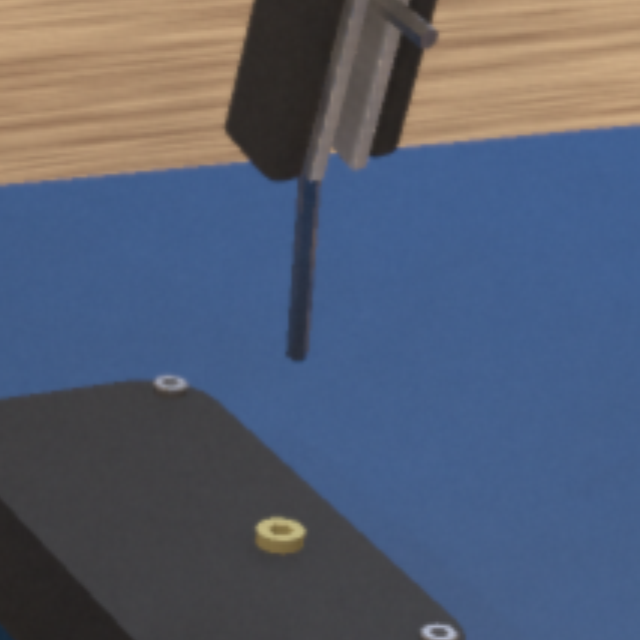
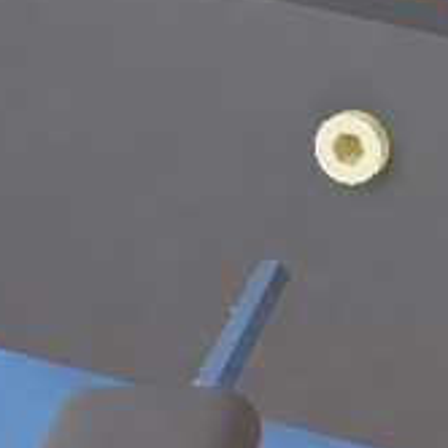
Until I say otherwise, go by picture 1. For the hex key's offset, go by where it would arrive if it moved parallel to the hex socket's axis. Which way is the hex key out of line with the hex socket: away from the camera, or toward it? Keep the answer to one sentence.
It is out of line toward the camera.
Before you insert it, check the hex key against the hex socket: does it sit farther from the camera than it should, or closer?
Closer
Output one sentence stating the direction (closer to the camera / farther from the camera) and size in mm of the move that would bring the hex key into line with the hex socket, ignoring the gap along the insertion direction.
Move it 6 mm farther from the camera.
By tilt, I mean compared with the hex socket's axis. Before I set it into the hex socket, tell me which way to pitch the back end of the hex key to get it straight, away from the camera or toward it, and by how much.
Away from the camera by 13°
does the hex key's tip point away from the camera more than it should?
yes
